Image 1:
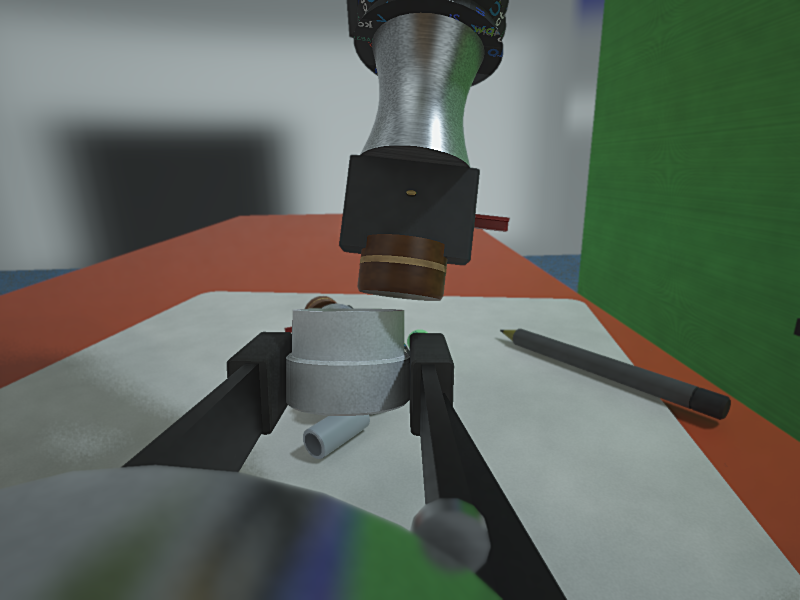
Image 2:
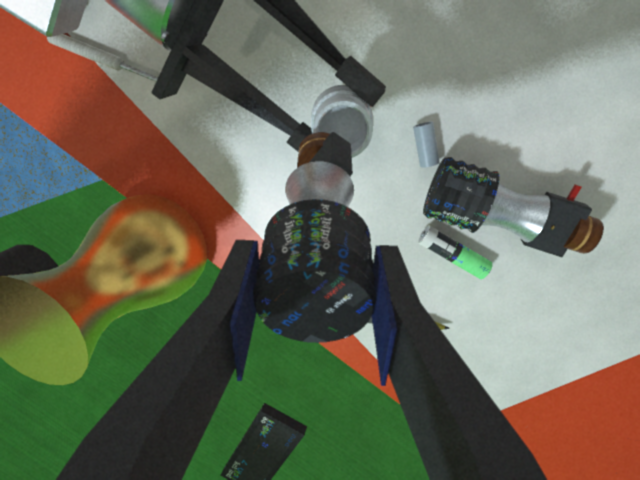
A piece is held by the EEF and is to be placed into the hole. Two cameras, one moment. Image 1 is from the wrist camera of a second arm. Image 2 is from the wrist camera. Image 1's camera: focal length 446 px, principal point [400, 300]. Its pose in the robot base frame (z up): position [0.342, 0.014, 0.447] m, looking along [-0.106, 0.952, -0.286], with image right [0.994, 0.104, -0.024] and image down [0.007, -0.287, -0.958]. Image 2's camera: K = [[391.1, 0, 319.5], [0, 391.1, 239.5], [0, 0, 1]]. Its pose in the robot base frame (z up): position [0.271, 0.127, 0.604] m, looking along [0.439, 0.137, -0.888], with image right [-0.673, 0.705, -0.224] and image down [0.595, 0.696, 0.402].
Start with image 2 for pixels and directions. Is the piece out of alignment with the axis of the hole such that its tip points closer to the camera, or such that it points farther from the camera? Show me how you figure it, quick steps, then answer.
If it were straight, the piece would be seen about 23° from end-on
It's seen about 30° from end-on
Its rear end leans 30 - 23 = 7° farther from the camera, so its tip points closer to the camera
Final answer: Closer

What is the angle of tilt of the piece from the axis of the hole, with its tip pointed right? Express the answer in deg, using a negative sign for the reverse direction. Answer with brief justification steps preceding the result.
Tip at [321, 151]
50 mm back along its center line: [318, 215]
If it were straight, that would be at [319, 202]
The difference has a component of 1.7 px left
At about 2.53 px/mm, that's 1.7 / 2.53 = 0.7 mm
Its rear end leans asin(0.7 / 50) = 1° that way, so its tip points right
Final answer: 1

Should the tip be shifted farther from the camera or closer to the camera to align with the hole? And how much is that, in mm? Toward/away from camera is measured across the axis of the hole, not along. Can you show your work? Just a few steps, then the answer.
Image 2: tip at [321, 151], hole at [342, 131]
Image 1: tip at [399, 295], hole at [349, 309]
Let g be the gap along the axis, d the offset away from image 2's camera, and s the offset to the right in image 2
s ≈ -10.7 mm
In image 2 it looks 8.5 mm out along the axis: 0.34 g + 0.94 d + 0.07 s = 8.5
In image 1 it looks 3.6 mm out along the axis: 1.0 g + 0.02 d + 0.03 s = 3.6
Solving: g = 3.8 mm, d = 8.5 mm
Final answer: 8.5 mm closer

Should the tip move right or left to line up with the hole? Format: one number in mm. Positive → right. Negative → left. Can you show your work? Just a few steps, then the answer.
Tip at [321, 151], hole at [342, 131]
Gap along the axis ≈ 3.8 mm
Pushed straight in, it lands at [321, 148]
Its miss has a component of 21.7 px left
Scale that way ≈ 2.02 px/mm
Offset = 21.7 / 2.02 = 10.7 mm
Final answer: 10.7
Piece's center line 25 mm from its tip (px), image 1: [410, 200]
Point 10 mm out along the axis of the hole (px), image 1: [349, 272]
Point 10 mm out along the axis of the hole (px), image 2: [343, 139]
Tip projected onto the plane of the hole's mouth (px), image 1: [399, 310]

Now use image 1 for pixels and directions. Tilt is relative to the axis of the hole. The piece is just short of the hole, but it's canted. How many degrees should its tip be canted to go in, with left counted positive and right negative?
-6°

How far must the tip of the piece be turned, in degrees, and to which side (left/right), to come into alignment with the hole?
6 degrees, right

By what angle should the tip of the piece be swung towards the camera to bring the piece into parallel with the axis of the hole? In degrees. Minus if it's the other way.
-4
